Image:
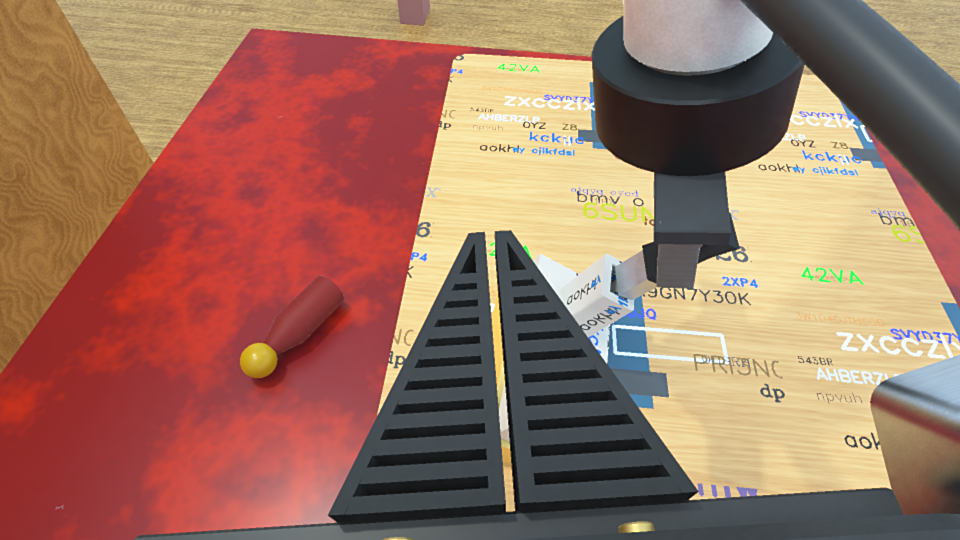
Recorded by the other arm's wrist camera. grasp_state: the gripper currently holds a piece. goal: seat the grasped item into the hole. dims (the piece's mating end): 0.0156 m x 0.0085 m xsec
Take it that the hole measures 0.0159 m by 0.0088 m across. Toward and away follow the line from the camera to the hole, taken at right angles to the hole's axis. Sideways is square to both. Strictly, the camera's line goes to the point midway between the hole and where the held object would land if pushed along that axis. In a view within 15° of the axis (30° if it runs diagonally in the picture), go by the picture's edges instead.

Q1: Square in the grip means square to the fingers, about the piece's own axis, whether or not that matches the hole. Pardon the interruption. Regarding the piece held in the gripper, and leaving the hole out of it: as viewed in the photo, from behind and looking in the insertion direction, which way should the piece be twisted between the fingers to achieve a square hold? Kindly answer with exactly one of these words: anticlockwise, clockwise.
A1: clockwise

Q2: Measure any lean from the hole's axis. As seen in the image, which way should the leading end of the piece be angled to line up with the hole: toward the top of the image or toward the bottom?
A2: bottom

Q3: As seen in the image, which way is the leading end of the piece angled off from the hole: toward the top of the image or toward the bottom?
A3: top

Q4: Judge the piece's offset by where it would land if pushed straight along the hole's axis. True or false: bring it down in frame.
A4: False

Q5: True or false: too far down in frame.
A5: True

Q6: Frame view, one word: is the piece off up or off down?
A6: down

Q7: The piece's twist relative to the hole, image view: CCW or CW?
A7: CCW

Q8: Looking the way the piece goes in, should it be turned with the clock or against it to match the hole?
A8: With it
